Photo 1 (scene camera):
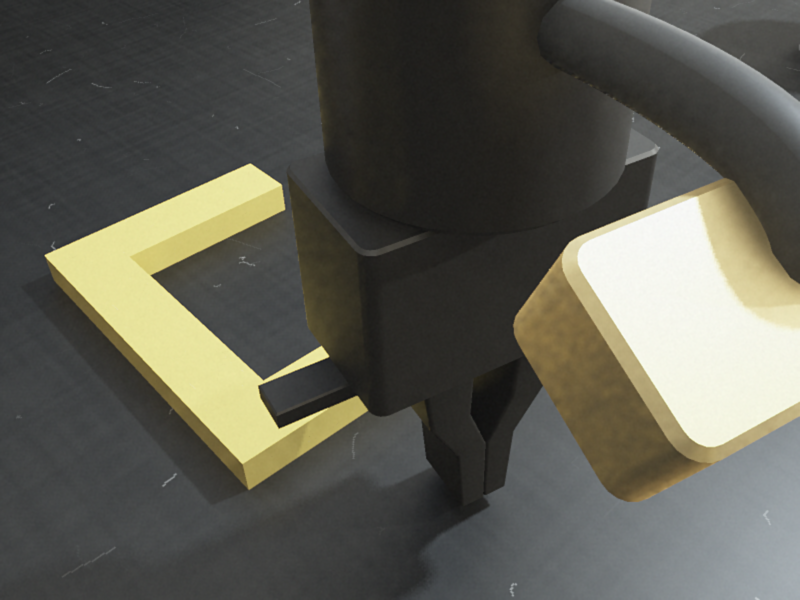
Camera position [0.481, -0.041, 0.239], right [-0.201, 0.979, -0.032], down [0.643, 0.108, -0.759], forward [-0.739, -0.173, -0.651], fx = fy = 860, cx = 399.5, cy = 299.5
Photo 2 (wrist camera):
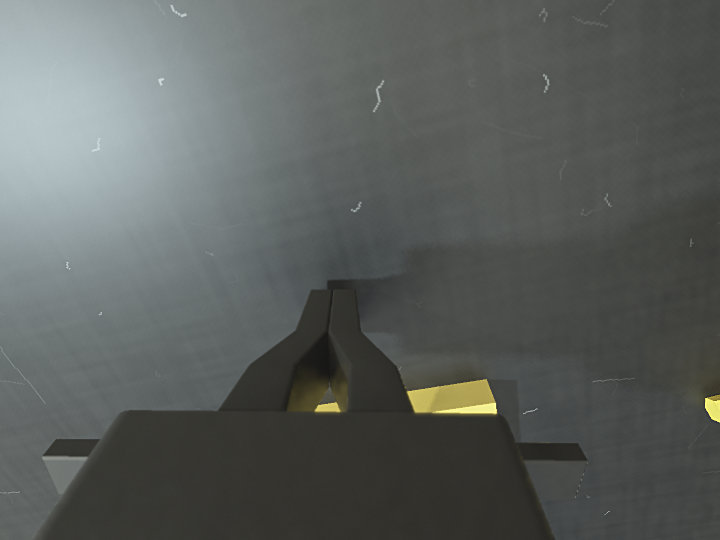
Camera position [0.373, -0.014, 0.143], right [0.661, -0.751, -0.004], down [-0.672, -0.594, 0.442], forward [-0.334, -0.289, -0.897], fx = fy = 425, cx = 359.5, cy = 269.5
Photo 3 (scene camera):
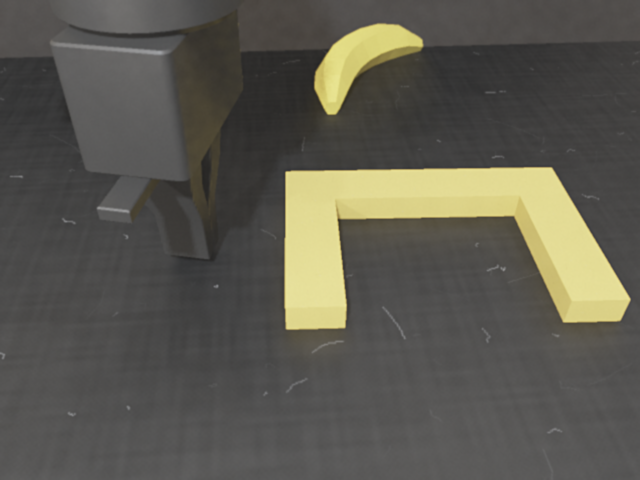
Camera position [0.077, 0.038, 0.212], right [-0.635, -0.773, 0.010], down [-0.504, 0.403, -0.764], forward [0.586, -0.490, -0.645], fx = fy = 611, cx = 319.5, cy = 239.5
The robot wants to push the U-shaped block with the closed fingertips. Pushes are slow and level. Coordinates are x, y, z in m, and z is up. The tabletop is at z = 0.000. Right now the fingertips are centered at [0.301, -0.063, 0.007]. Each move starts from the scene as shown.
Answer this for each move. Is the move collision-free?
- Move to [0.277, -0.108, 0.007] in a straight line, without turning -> No.
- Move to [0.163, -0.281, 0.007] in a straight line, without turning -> No.
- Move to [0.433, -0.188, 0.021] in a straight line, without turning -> Yes.
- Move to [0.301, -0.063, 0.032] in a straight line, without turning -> Yes.
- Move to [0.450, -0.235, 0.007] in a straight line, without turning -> Yes.
